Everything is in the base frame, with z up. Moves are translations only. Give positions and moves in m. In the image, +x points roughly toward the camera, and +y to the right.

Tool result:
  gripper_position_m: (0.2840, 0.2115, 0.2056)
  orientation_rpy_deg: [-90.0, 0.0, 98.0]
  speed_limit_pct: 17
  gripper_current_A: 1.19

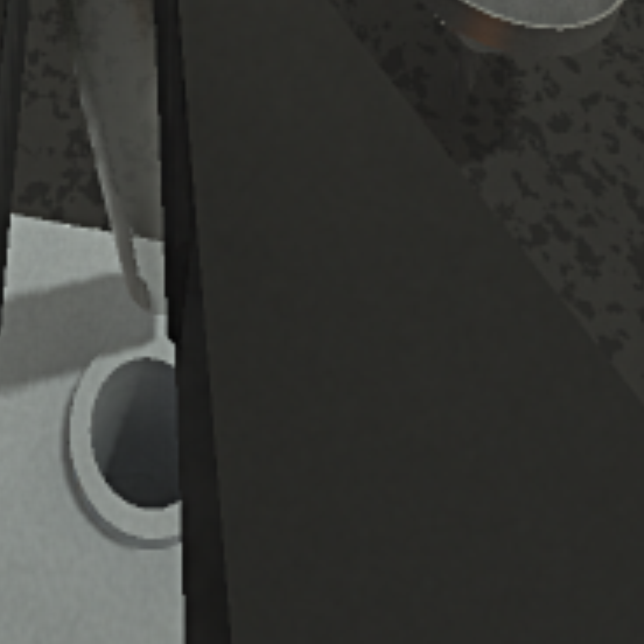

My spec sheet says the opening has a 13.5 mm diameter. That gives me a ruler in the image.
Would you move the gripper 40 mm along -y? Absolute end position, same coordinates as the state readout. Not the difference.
(0.2840, 0.1715, 0.2056)
